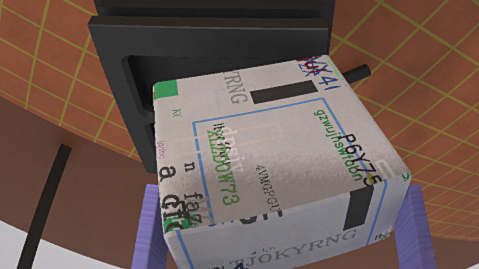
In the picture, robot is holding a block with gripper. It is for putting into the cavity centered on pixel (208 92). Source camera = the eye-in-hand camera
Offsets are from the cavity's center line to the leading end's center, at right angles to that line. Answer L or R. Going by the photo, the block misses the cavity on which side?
R
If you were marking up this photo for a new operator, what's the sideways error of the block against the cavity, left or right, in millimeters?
Right, 14 mm
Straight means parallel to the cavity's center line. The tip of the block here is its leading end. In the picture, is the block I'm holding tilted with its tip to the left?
Yes
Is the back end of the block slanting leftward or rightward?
It slants rightward.
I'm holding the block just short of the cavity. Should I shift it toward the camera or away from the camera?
I should shift it away from the camera.
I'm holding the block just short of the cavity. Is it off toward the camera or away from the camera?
It's off toward the camera.
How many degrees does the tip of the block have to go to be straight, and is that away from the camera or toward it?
11.6°, toward the camera
